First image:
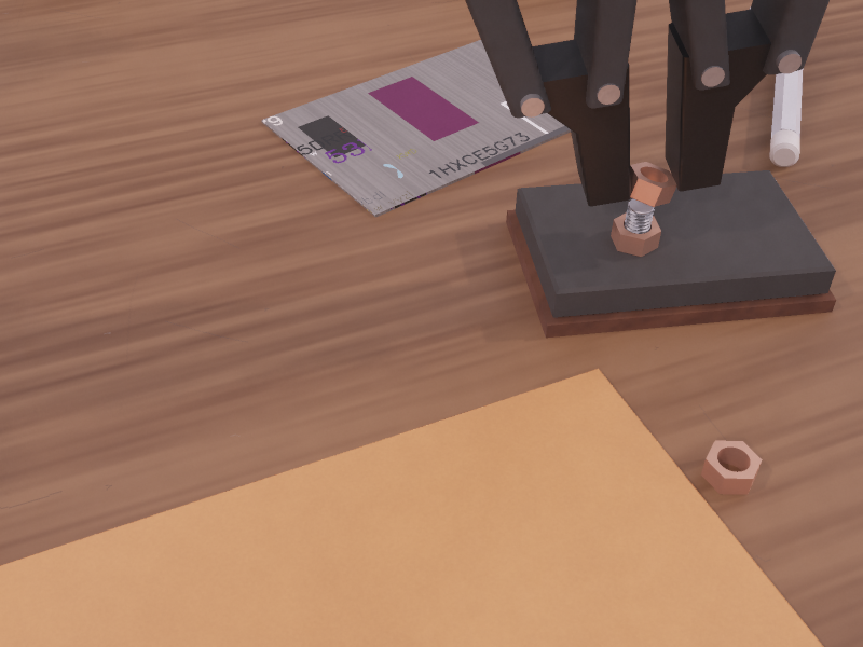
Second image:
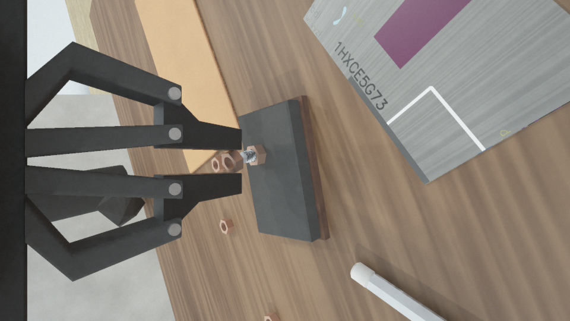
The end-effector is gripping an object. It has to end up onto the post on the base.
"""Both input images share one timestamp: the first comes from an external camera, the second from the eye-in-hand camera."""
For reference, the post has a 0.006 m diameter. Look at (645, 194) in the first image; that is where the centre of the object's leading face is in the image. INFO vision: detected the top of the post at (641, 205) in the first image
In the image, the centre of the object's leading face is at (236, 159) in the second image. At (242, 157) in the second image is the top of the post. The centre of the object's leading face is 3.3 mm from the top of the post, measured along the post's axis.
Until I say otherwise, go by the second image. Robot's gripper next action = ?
Swing the object's back end 14 degrees up in the image and 3 degrees away from the camera, pivoting on its leading end. Shift the object 0.5 mm toward the camera. Then guide it straight on.
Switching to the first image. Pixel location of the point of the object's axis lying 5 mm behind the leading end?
(653, 175)
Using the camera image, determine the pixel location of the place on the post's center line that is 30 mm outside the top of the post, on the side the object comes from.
(664, 86)
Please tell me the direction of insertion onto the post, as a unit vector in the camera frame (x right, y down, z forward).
[-0.03, 0.74, 0.68]
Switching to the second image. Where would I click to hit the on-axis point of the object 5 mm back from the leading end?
(228, 163)
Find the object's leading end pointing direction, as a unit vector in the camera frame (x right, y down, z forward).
[0.62, -0.40, 0.68]
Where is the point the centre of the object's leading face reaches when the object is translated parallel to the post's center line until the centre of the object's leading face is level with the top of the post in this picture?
(242, 158)
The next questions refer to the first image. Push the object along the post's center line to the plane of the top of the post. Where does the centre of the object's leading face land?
(643, 206)
